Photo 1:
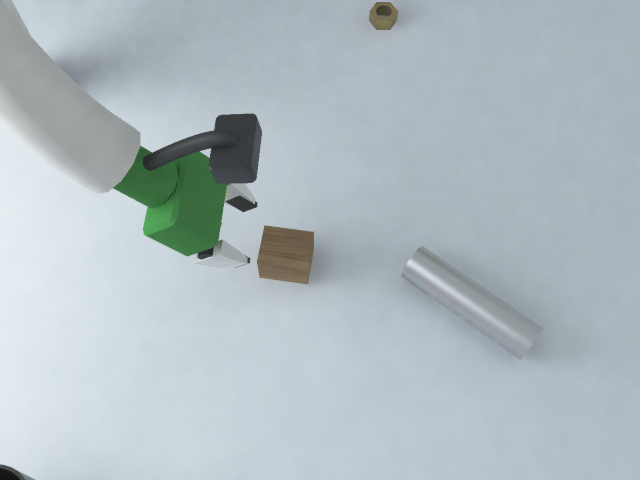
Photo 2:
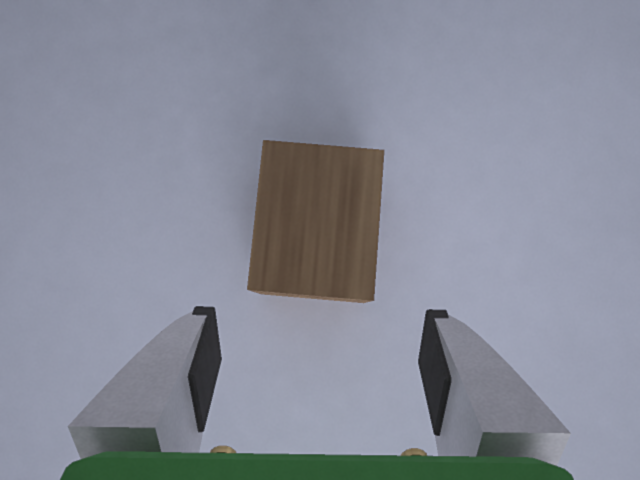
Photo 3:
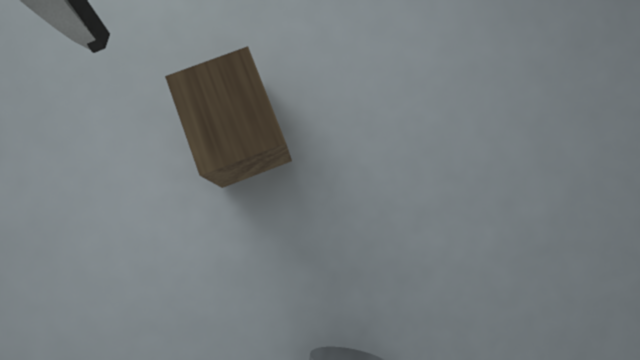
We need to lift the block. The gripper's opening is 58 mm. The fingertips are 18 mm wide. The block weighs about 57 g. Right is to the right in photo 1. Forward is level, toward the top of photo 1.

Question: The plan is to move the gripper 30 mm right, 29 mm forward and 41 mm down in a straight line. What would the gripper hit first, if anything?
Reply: The block
